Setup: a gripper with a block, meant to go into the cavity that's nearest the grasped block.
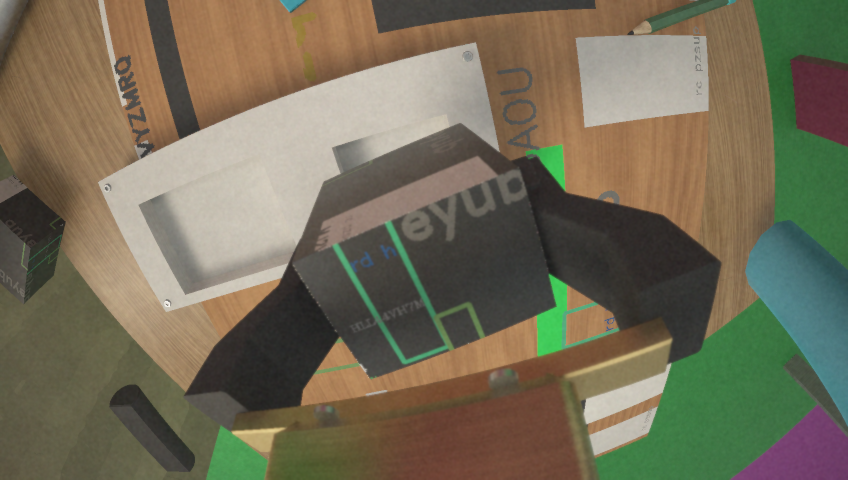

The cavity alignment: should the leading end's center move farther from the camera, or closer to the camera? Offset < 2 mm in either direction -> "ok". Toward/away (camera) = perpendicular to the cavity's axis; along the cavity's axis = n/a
ok

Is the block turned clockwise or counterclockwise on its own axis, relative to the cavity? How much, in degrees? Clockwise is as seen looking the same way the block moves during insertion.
7 deg counterclockwise

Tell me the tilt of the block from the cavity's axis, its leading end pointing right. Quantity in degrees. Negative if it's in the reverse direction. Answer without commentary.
1
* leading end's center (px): (412, 199)
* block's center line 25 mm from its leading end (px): (419, 226)
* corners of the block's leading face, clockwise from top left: (323, 181), (460, 122), (494, 217), (370, 269)
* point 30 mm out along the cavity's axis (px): (406, 191)
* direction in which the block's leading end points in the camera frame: [-0.12, -0.43, 0.90]
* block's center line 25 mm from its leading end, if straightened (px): (421, 226)
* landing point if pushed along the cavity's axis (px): (403, 170)
